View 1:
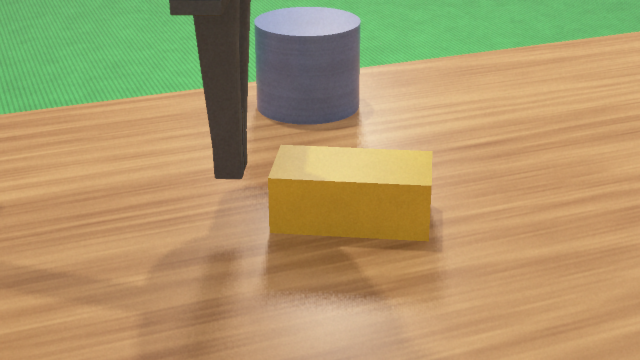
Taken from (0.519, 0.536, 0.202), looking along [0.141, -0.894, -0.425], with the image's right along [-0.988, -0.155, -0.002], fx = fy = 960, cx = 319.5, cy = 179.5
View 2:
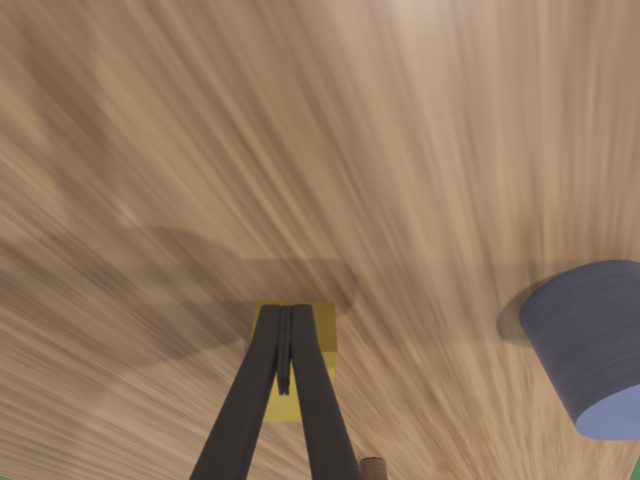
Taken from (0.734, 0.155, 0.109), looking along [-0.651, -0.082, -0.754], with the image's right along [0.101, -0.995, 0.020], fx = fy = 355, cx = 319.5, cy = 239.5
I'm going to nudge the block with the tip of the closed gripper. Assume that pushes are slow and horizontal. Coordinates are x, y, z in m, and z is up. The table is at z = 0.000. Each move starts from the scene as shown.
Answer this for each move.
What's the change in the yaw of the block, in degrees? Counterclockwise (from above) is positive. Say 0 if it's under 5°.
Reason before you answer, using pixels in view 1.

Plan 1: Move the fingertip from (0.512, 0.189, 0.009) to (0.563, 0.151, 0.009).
Center of mass: (352, 191)
Path: (469, 251) to (358, 202)
The line of the push goes through the center of mass.
The fingertip meets that side 50° from head-on, so it slides along it, and the force ends up right of the center of mass.
That turns it counterclockwise.
Answer: 33

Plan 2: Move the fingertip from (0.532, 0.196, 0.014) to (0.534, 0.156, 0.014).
Center of mass: (352, 191)
Path: (420, 247) to (421, 202)
Looking along the push, its line passes 0.031 m right of the center of mass.
Pushing on the right turns it counterclockwise.
Answer: 26

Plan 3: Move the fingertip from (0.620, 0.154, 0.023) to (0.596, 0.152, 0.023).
Center of mass: (352, 191)
Path: (231, 169) to (285, 171)
The line of the push goes through the center of mass.
That leaves almost no lever to turn it.
Answer: 0

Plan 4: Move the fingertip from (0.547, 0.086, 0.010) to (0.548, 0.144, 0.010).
Center of mass: (352, 191)
Path: (405, 146) to (392, 196)
Looking along the push, its line passes 0.018 m left of the center of mass.
Pushing on the left turns it clockwise.
Answer: -33

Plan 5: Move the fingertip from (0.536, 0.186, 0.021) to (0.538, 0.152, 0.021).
Center of mass: (352, 191)
Path: (413, 218) to (415, 183)
Looking along the push, its line passes 0.028 m right of the center of mass.
Pushing on the right turns it counterclockwise.
Answer: 30

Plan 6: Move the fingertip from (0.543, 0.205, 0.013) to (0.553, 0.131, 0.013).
Center of mass: (352, 191)
Path: (392, 256) to (383, 177)
Looking along the push, its line passes 0.015 m right of the center of mass.
Pushing on the right turns it counterclockwise.
Answer: 60

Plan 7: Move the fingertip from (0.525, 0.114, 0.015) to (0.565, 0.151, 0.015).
Center of mass: (352, 191)
Path: (446, 162) to (353, 190)
Looking along the push, its line passes 0.002 m left of the center of mass.
The fingertip meets that side 50° from head-on, so it slides along it, and the force ends up left of the center of mass.
That turns it clockwise.
Answer: -39

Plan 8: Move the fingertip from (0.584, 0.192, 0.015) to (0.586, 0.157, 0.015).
Center of mass: (352, 191)
Path: (295, 229) to (305, 192)
Looking along the push, its line passes 0.020 m left of the center of mass.
Pushing on the left turns it clockwise.
Answer: -29
